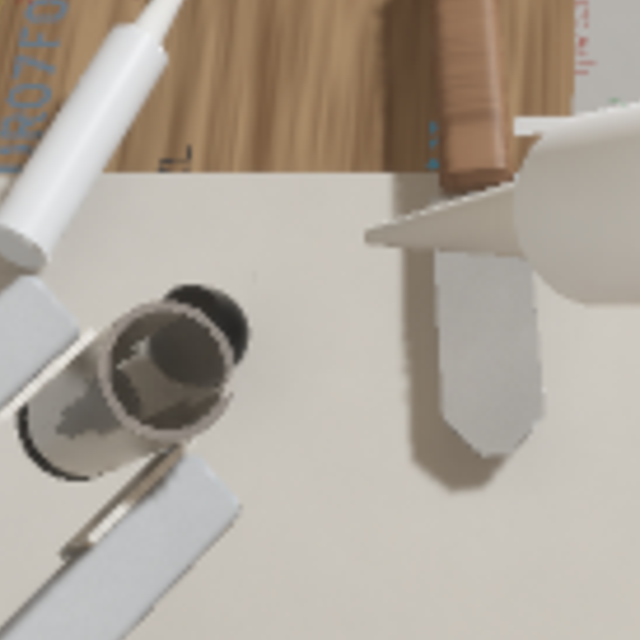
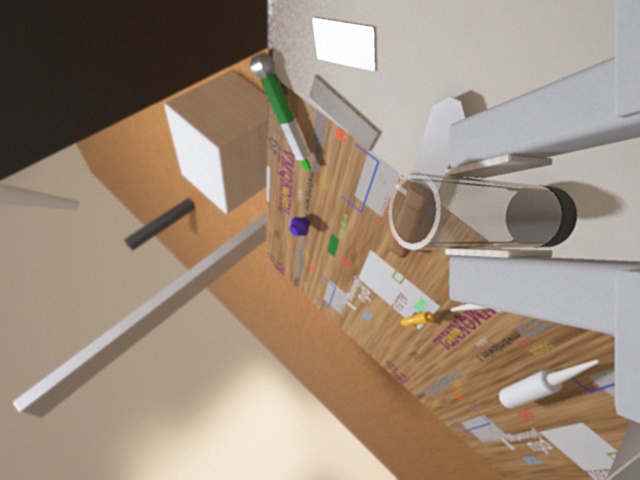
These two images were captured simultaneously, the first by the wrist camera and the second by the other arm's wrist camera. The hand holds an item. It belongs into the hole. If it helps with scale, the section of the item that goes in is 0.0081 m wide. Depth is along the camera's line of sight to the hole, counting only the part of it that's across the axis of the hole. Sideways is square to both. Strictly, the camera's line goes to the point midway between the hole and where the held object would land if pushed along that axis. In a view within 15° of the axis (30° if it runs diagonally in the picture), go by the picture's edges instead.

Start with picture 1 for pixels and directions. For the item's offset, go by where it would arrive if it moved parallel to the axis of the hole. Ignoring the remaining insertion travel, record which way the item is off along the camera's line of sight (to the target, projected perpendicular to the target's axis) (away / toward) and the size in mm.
Away, 1.7 mm

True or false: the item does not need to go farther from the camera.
True

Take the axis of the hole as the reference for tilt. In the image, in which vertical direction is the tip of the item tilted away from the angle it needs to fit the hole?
Up

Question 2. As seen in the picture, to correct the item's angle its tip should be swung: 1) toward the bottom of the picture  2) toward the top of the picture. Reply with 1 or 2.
1
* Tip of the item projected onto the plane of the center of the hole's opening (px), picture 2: (406, 217)
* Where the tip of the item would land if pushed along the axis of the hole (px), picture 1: (172, 352)
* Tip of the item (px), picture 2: (78, 205)
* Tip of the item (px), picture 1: (371, 236)
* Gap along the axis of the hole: 69.0 mm
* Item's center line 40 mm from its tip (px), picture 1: (571, 213)
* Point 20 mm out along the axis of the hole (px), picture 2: (341, 208)
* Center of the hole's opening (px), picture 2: (412, 211)
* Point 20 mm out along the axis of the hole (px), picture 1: (214, 344)
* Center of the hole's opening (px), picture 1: (168, 370)

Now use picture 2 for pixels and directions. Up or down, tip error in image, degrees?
Down 8°

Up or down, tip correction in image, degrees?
Up 8°
